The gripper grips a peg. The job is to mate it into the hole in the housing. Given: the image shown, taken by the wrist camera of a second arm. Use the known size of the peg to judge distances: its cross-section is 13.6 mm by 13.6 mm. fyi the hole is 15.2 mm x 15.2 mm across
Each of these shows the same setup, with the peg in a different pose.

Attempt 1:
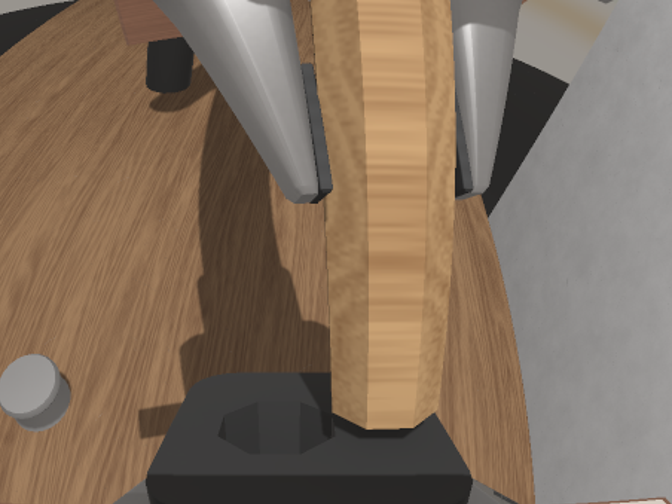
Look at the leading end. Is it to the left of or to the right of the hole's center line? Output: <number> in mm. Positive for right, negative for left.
13.9
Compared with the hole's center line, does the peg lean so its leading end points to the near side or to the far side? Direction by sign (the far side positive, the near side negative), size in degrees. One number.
8
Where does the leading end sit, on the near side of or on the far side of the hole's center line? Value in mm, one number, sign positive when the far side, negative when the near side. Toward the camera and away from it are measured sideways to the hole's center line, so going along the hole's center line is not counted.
1.3
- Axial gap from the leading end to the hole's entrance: 3.9 mm

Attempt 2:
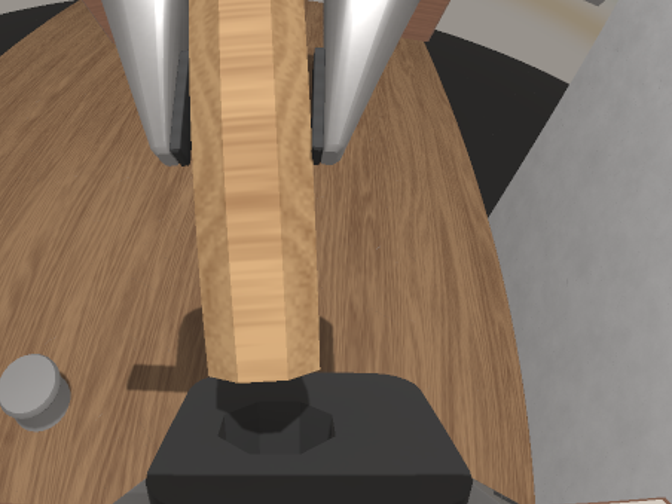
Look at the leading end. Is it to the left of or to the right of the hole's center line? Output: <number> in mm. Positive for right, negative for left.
-1.5
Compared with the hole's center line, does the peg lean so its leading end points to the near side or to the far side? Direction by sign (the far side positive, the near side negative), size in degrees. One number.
-6
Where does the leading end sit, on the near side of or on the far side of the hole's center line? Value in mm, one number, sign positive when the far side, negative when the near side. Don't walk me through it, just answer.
0.5
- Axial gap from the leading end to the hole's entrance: 8.1 mm

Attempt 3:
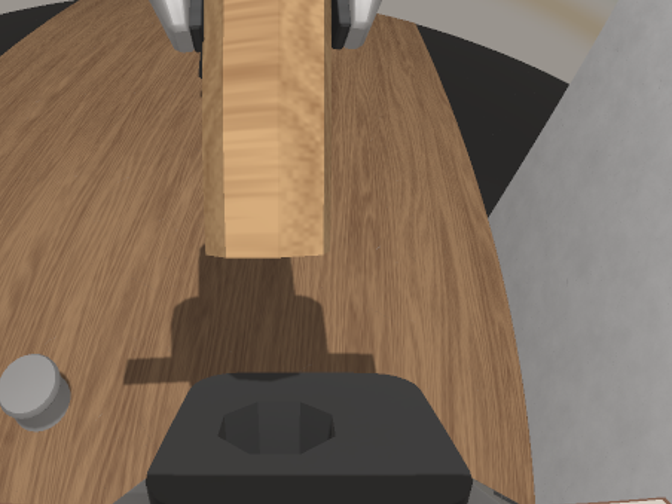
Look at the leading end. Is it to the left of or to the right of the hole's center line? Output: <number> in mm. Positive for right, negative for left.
-0.7
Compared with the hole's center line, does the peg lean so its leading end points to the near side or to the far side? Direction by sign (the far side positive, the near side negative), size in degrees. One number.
0
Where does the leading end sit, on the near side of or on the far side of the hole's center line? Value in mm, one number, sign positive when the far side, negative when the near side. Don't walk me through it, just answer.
0.4
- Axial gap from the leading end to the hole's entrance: 22.7 mm
